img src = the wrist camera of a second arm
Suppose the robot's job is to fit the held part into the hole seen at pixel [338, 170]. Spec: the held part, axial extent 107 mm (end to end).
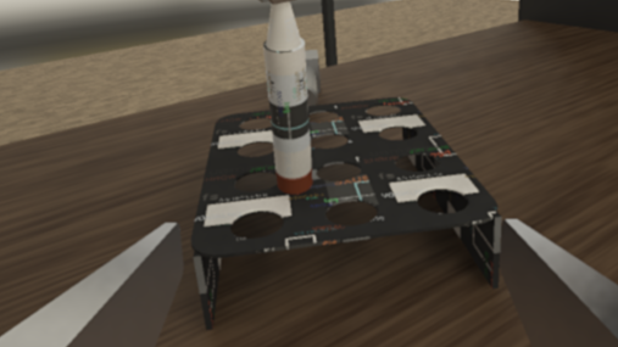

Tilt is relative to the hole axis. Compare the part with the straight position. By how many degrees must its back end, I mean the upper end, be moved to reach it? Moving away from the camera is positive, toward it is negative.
+13°
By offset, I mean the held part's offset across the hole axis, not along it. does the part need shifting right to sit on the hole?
yes
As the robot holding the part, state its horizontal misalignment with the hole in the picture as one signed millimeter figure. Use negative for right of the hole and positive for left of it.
+22.4 mm
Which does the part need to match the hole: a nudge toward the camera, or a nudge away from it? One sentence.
It needs a nudge away from the camera.
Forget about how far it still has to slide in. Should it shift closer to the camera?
No
